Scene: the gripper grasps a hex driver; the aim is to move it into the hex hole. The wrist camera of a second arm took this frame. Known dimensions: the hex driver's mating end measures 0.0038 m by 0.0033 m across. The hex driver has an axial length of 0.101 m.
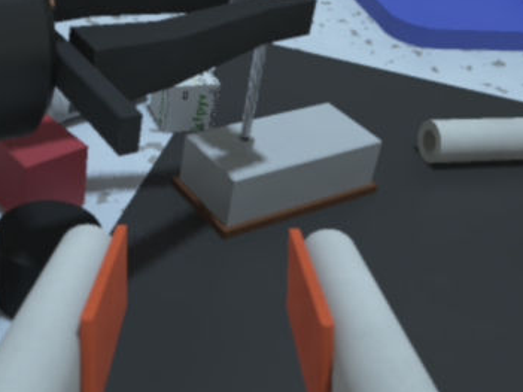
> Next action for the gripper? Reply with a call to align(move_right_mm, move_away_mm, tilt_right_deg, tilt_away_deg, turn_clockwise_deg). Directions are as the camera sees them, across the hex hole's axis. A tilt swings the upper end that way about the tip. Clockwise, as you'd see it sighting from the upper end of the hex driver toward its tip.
align(0.0, 0.0, 0, 0, 0)

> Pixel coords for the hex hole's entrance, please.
(244, 138)

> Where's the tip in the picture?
(245, 135)

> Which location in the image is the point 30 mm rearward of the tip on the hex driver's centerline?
(258, 63)

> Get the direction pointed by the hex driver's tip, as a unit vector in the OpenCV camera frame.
[-0.12, 0.87, 0.47]

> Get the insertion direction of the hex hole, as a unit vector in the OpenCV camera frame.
[-0.12, 0.87, 0.47]

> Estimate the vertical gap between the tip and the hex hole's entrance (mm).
1.6 mm

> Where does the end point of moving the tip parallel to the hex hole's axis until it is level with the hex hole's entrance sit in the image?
(244, 138)
